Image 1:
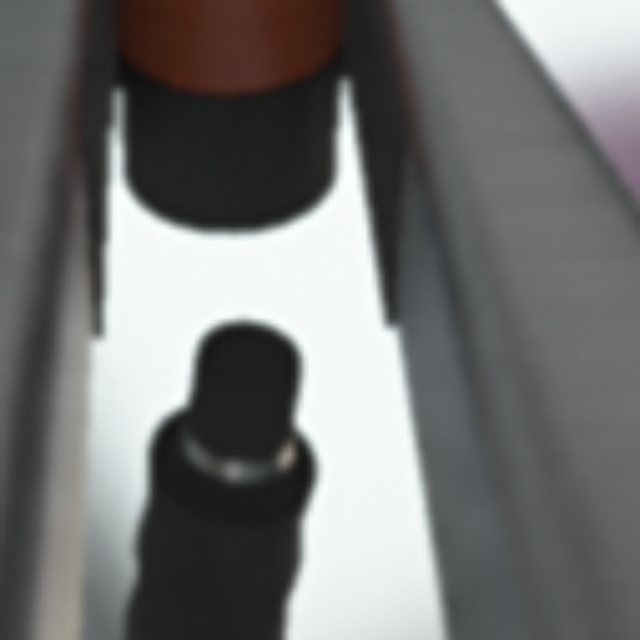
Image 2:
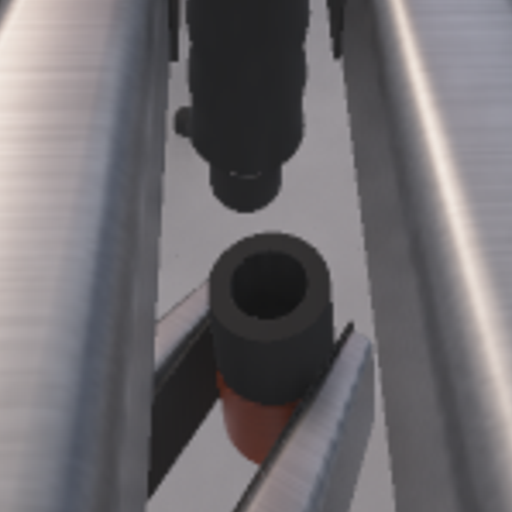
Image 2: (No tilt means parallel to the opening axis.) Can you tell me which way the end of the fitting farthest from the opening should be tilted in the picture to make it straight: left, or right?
Left
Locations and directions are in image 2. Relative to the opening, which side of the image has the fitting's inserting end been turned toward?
Left
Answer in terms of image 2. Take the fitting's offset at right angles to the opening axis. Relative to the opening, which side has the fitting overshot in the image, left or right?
Left
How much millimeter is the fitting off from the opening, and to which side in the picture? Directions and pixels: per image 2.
1.6 mm to the left
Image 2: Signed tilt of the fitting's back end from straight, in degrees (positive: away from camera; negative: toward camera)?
-7°
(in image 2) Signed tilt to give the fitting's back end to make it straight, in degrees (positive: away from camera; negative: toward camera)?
+7°
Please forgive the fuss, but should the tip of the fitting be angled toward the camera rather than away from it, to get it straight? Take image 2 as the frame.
Yes
